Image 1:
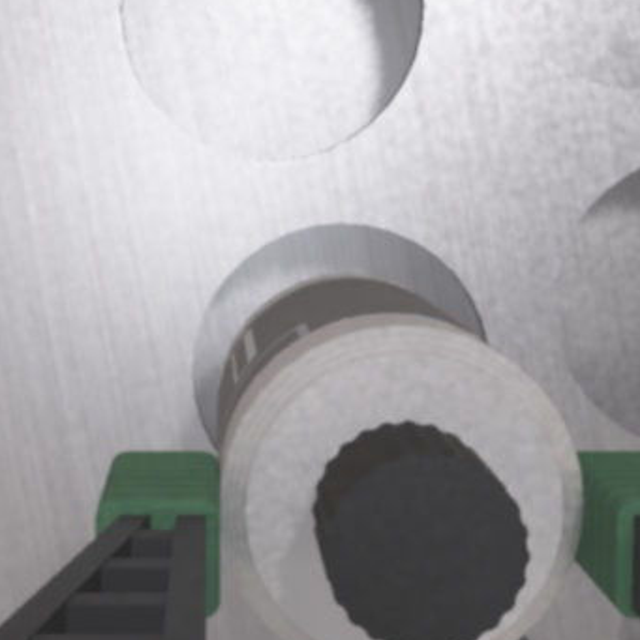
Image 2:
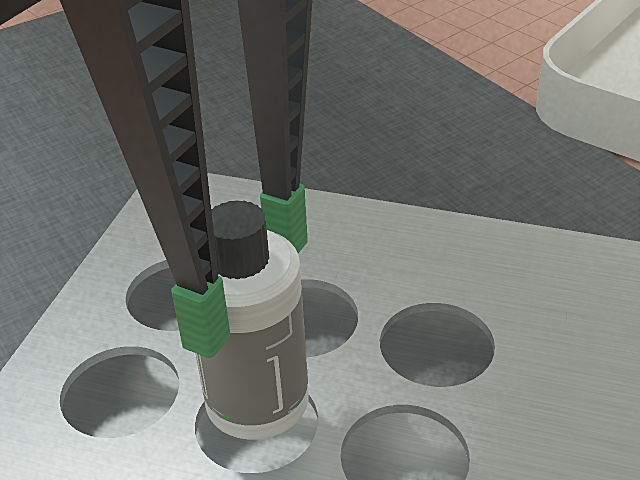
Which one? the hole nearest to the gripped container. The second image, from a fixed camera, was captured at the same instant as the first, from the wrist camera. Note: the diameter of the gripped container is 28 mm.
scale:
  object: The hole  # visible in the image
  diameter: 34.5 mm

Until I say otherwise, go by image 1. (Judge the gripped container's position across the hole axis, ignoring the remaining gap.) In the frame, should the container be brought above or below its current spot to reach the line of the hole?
Above
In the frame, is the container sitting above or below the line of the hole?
Below
